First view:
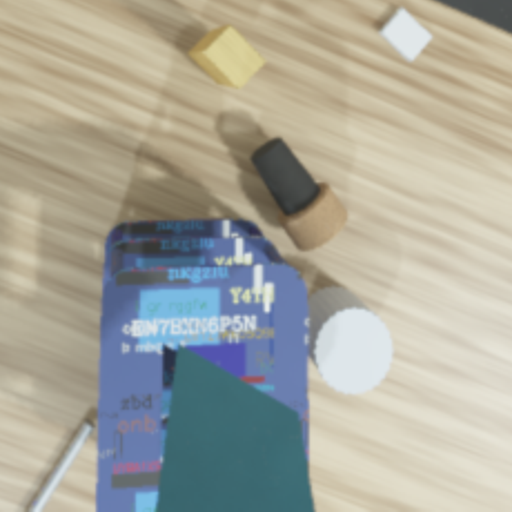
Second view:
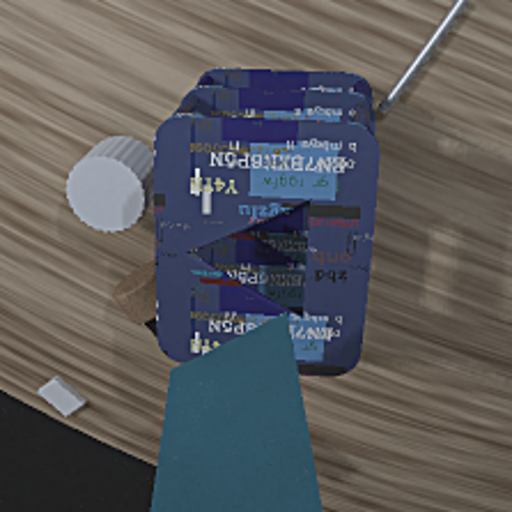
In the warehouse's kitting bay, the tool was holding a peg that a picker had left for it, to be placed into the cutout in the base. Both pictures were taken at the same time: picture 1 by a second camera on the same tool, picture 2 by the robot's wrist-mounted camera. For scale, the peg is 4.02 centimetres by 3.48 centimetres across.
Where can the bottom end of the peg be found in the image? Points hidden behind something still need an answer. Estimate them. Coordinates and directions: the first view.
(219, 412)
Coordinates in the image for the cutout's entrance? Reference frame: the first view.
(200, 412)
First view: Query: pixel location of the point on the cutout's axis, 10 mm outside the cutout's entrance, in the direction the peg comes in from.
(204, 429)
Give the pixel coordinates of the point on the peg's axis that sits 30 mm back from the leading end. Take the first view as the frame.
(218, 489)
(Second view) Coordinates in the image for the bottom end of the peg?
(247, 368)
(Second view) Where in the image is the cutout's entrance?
(266, 261)
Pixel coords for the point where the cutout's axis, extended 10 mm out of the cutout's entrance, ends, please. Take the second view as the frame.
(263, 275)
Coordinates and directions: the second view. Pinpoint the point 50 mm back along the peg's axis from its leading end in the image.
(252, 469)
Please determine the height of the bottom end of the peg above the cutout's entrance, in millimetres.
37.5 mm
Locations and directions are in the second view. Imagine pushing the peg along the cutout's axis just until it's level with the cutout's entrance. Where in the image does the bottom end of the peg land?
(262, 306)
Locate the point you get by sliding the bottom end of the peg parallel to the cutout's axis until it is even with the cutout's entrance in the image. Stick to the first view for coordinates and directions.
(202, 355)
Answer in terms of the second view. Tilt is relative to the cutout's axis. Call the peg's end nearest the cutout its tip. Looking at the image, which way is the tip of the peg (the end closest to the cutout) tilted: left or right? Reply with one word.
left
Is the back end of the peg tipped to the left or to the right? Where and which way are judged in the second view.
right
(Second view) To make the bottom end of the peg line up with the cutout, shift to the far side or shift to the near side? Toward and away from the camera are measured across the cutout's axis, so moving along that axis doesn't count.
Near side
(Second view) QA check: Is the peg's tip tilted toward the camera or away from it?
The tip is tilted 7° away from the camera.
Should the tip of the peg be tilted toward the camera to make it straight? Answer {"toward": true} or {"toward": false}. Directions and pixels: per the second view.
{"toward": true}
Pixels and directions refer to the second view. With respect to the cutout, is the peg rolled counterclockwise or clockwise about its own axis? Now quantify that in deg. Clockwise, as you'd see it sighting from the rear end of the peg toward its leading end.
Counterclockwise, 2°
